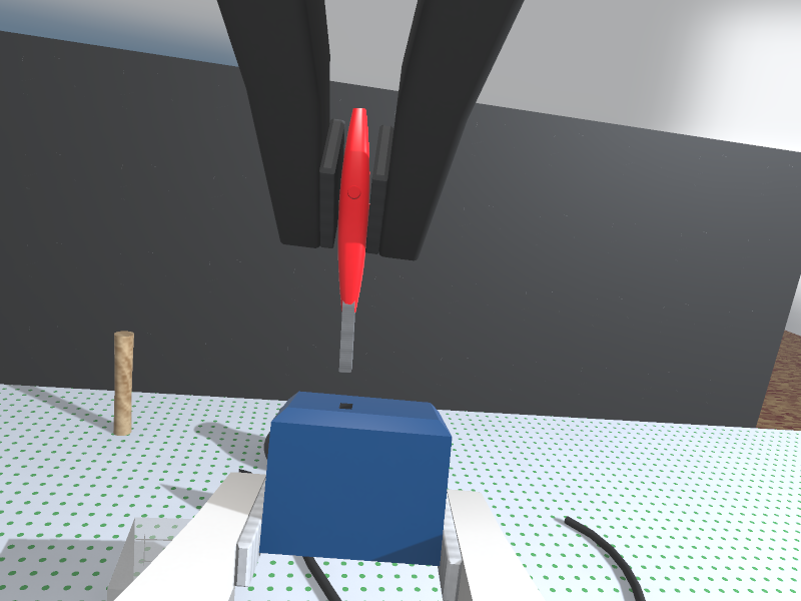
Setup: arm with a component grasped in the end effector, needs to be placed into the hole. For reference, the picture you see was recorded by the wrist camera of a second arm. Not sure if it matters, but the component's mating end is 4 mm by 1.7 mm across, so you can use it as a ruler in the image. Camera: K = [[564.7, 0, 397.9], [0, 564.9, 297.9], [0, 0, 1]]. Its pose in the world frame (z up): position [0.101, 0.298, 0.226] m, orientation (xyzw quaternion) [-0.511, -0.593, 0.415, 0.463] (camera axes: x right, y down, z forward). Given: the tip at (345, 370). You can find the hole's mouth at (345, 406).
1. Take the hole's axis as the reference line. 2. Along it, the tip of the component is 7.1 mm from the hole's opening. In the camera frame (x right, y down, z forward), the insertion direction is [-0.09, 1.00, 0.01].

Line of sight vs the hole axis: 78.2°
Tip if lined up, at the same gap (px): (350, 361)
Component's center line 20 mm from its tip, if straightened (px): (358, 229)
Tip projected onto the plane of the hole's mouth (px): (341, 420)

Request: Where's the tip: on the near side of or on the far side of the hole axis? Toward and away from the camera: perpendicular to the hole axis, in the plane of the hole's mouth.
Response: Near side

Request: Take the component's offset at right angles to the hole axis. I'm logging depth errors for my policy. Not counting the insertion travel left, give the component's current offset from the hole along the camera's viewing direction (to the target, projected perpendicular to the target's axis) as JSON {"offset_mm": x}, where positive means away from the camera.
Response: {"offset_mm": -10.2}

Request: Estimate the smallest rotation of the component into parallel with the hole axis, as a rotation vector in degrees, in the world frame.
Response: [-2, 0, 0]

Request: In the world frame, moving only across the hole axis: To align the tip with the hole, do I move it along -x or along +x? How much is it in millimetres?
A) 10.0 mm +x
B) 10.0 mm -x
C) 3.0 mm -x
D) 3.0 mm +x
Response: B

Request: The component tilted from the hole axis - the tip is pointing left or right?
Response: Right

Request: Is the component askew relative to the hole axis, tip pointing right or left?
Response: Right
